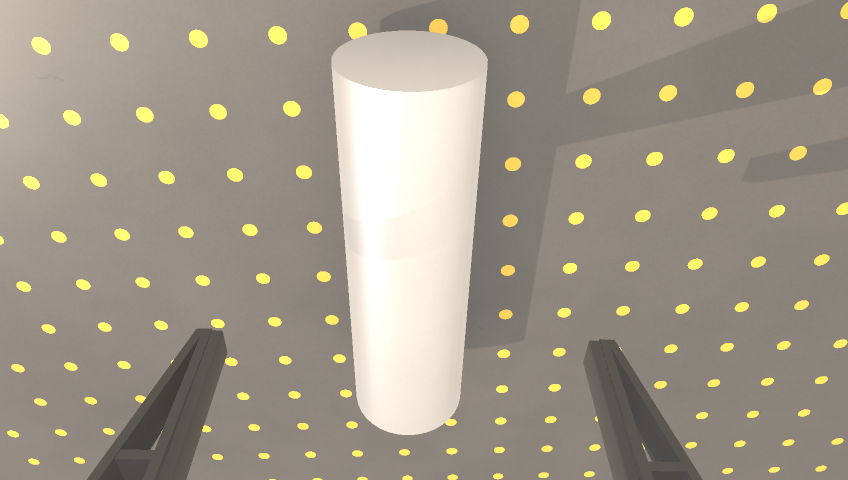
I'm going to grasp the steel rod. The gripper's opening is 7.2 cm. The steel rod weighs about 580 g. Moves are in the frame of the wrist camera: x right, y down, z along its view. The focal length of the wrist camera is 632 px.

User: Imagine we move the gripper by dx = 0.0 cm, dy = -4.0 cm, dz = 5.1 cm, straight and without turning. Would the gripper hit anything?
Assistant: Yes

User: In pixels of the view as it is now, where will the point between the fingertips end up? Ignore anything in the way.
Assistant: [412, 173]

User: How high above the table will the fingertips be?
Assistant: -1.6 cm

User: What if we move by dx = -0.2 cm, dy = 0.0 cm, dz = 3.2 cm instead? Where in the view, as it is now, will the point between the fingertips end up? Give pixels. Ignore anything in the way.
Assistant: [401, 324]

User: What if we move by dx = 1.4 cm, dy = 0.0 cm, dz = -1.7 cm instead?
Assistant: [482, 362]

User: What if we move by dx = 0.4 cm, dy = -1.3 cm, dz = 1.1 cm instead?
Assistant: [424, 276]
